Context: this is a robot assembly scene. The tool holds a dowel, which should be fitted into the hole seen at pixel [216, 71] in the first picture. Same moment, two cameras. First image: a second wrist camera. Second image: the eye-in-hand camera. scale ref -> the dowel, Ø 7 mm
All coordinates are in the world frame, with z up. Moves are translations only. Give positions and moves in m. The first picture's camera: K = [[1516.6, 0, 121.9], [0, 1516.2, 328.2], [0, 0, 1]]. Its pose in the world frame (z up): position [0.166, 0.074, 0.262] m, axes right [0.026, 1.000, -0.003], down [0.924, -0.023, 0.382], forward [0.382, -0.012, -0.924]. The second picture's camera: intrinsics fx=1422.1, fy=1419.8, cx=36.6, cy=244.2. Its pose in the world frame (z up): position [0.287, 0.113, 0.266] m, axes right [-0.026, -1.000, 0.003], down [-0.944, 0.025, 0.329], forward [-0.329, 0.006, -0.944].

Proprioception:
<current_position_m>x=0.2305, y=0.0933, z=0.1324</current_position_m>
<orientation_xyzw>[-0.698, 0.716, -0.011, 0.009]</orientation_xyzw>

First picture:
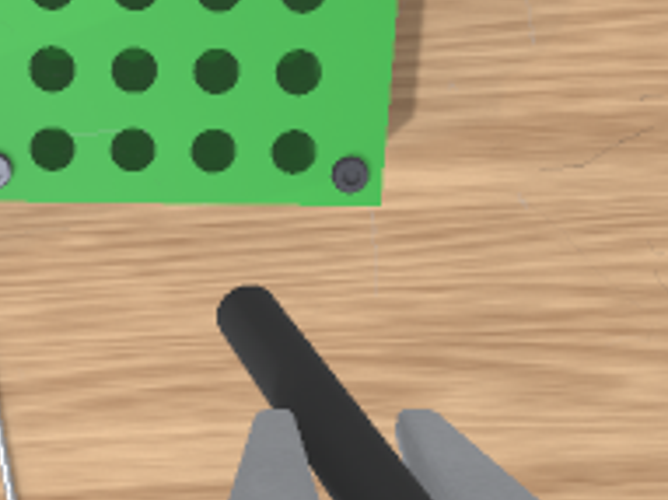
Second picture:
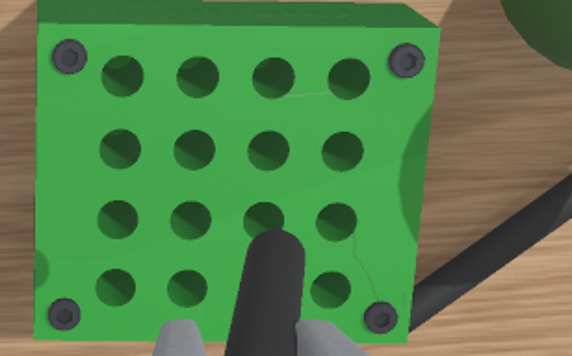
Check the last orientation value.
[-0.698, 0.716, -0.011, 0.009]
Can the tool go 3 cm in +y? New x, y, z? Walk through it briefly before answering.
Now at x=0.2305, y=0.0933, z=0.1324
Move by x=0.0000, y=0.0300, z=0.0000
x: 0.2305 + 0.0000 = 0.2305
y: 0.0933 + 0.0300 = 0.1233
z: 0.1324 + 0.0000 = 0.1324
Final answer: x=0.2305, y=0.1233, z=0.1324
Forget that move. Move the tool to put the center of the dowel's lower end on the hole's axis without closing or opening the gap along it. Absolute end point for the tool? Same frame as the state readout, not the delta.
x=0.2216, y=0.0943, z=0.1324
